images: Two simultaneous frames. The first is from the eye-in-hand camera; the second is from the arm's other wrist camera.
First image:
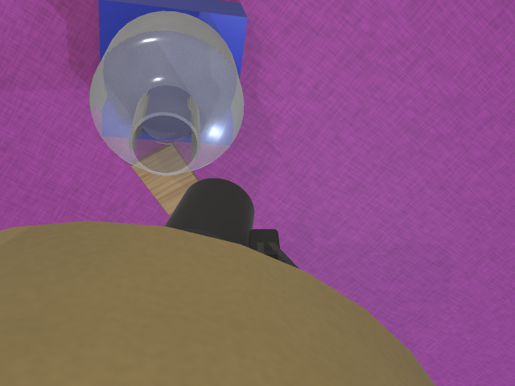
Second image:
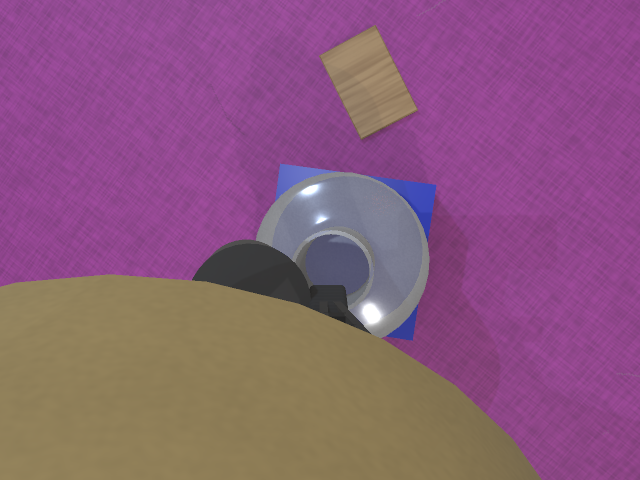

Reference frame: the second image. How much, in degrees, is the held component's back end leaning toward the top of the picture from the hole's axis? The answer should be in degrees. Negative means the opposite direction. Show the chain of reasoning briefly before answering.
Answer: Leading end at (246, 284)
10 mm back along its center line: (247, 290)
If it were straight, that would be at (237, 290)
The difference has a component of 0.6 px toward the bottom of the picture
At about 3.86 px/mm, that's 0.6 / 3.86 = 0.2 mm
Its back end leans asin(0.2 / 10) = 1° that way, so its leading end points toward the top of the picture
Answer: -1

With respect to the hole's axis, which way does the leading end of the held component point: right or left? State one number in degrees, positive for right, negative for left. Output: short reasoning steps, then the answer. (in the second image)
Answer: Leading end at (246, 284)
10 mm back along its center line: (247, 290)
If it were straight, that would be at (237, 290)
The difference has a component of 9.6 px right
At about 3.8 px/mm, that's 9.6 / 3.8 = 2.5 mm
Its back end leans asin(2.5 / 10) = 14° that way, so its leading end points left
Answer: -14

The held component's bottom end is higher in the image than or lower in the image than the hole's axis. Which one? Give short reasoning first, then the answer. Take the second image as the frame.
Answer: Leading end at (246, 284), hole at (331, 272)
Gap along the axis ≈ 46.9 mm
Pushed straight in, it lands at (276, 265)
Its miss has a component of 5.6 px toward the top of the picture
Scale that way ≈ 2.82 px/mm
Offset = 5.6 / 2.82 = 2.0 mm
Answer: Higher
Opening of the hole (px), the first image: (165, 145)
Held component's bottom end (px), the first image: (218, 210)
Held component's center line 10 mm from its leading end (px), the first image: (211, 227)
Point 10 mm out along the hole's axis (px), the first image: (163, 156)
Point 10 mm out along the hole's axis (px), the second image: (329, 275)
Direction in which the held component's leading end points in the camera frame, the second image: [-0.14, -0.07, 0.99]
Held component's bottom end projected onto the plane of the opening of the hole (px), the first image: (212, 147)

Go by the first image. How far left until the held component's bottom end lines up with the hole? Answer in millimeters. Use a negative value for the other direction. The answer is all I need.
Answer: 19.6

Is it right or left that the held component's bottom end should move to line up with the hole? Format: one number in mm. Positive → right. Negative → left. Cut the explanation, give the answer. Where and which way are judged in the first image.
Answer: -19.6
